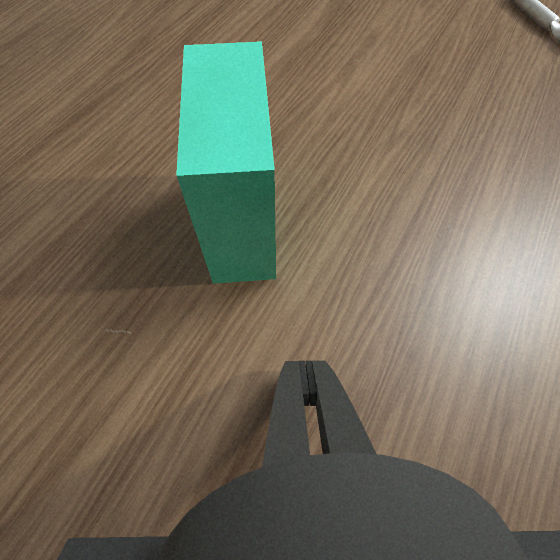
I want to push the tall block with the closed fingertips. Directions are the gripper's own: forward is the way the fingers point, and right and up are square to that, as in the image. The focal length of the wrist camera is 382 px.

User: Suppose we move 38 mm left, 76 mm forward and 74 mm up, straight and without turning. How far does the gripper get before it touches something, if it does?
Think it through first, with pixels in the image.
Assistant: Path of the gripper's tip: [304, 366] to [221, 159]
Height above the table: 7 mm to 7 mm
After 42 mm, a finger hits the tall block at [253, 270].
Answer: About 42 mm

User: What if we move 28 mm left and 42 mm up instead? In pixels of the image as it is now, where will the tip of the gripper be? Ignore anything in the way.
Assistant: [223, 259]

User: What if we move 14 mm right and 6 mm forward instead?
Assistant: [338, 357]

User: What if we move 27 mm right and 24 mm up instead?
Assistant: [381, 307]
